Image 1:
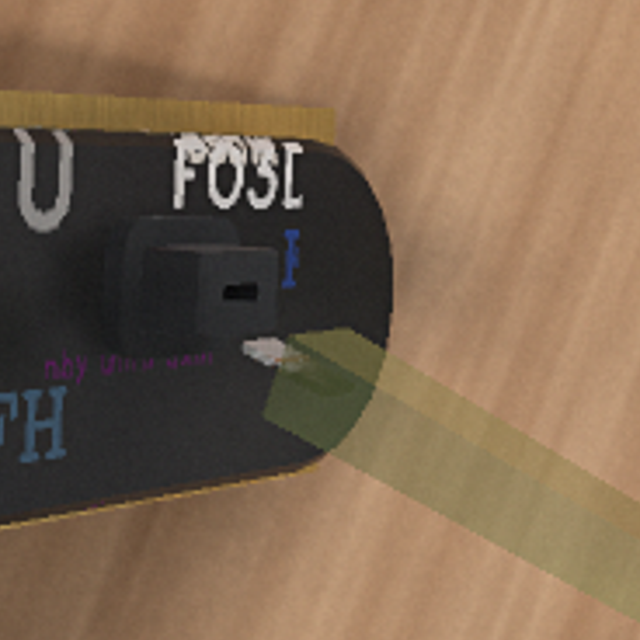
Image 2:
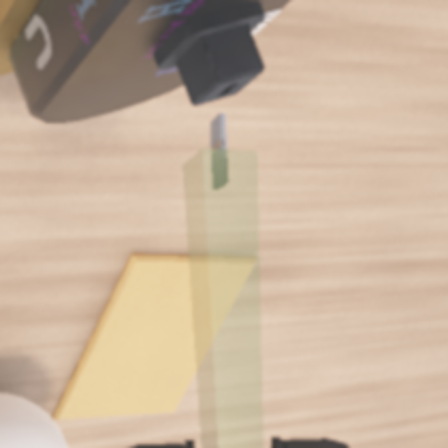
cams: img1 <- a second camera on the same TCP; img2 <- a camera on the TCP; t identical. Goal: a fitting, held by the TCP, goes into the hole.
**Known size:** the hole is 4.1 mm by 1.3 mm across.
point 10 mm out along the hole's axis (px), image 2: (261,175)

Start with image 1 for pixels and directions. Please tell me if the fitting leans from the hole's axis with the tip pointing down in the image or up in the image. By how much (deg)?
up, 19 degrees
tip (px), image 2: (217,117)
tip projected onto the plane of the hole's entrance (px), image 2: (207,92)

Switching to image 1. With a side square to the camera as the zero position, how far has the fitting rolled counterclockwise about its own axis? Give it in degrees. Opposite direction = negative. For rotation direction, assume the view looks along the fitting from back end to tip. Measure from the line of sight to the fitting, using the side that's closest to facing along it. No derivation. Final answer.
22
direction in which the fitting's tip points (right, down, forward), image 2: [-0.04, -0.97, 0.23]
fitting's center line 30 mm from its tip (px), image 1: (603,542)
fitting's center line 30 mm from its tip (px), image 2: (230,401)
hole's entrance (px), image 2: (228,89)
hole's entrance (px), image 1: (242,293)
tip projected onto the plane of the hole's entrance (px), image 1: (225,340)
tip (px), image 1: (258,344)

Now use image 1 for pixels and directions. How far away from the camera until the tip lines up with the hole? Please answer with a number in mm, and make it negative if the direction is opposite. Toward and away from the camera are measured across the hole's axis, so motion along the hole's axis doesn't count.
1
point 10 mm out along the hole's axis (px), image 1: (358,305)

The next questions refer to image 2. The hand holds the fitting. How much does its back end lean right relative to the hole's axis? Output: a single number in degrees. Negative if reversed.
-17

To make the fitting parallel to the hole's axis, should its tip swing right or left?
left
